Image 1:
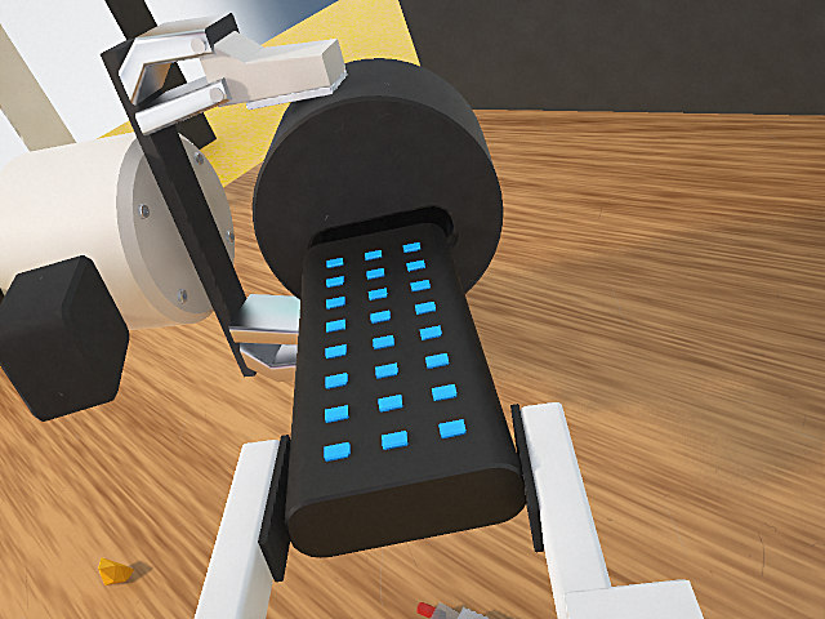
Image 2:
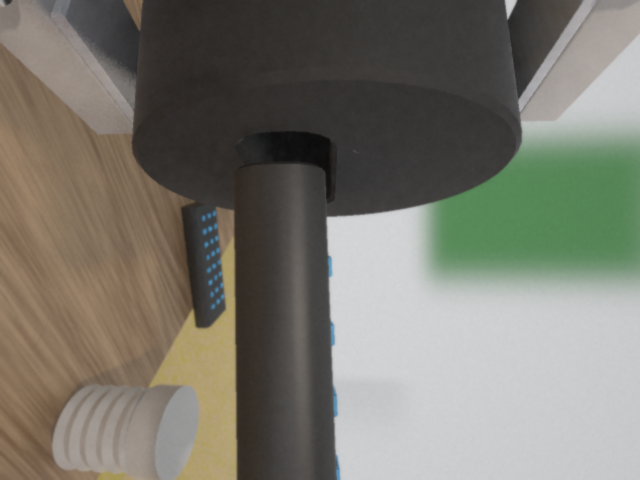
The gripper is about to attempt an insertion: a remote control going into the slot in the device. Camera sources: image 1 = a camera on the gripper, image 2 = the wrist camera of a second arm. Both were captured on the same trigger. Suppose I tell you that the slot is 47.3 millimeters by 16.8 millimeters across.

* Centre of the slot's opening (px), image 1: [382, 242]
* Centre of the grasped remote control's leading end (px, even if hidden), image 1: [375, 255]
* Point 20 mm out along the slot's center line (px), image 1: [382, 272]
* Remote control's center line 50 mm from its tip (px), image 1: [386, 337]
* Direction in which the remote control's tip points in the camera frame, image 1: [-0.09, -0.50, 0.86]
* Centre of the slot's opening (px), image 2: [295, 179]
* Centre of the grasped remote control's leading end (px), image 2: [285, 192]
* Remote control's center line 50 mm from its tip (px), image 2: [291, 429]
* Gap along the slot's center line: 3.7 mm
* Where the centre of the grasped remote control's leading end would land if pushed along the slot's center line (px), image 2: [285, 175]
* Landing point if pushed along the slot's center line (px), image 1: [376, 249]

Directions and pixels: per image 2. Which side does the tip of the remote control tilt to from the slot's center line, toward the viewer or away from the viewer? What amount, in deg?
Toward, 4°

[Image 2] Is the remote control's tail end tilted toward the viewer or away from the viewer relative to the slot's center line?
Away

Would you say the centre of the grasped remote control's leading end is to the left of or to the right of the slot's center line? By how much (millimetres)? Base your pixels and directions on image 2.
Left, 2.2 mm

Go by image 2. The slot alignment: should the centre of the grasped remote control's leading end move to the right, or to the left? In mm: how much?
Right, 2.2 mm

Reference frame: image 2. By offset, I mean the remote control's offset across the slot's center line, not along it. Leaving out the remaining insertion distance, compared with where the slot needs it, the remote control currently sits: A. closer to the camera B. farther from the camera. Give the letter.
A

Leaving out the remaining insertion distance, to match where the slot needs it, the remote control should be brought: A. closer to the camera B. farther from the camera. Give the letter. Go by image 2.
B

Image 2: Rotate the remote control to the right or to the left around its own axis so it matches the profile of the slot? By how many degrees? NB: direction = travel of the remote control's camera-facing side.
Left, 3°

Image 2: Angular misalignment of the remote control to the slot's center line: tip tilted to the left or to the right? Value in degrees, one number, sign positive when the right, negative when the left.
-1
